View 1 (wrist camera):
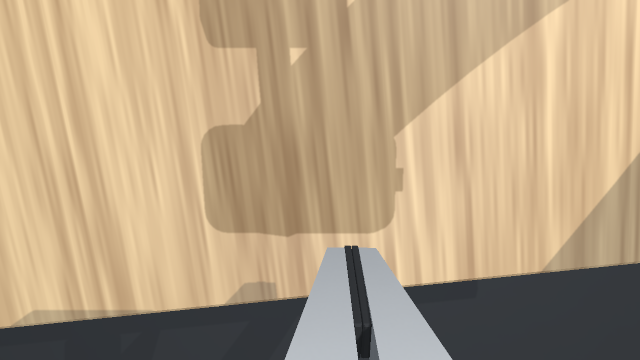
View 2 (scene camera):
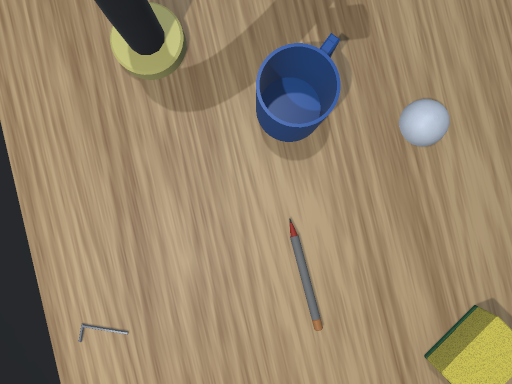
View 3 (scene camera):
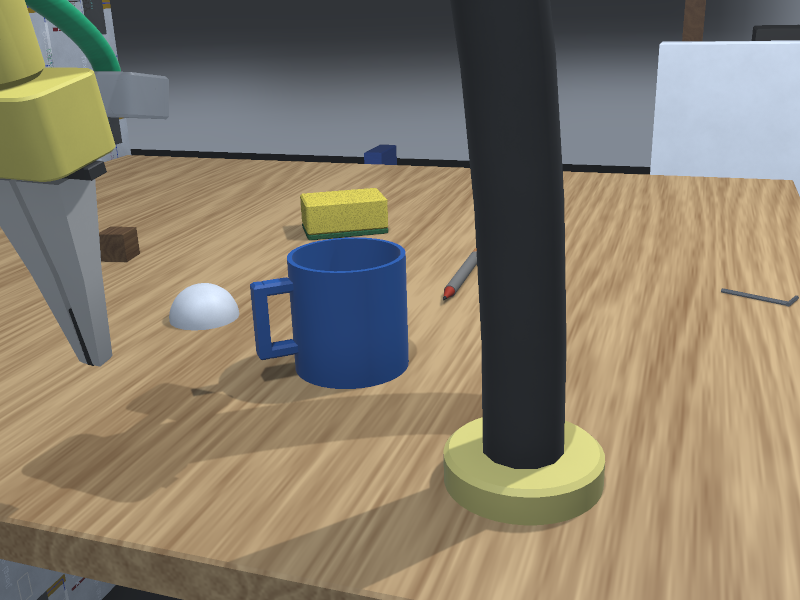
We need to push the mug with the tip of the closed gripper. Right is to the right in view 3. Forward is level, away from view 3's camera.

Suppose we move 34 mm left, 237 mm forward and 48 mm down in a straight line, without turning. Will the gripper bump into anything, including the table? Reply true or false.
false
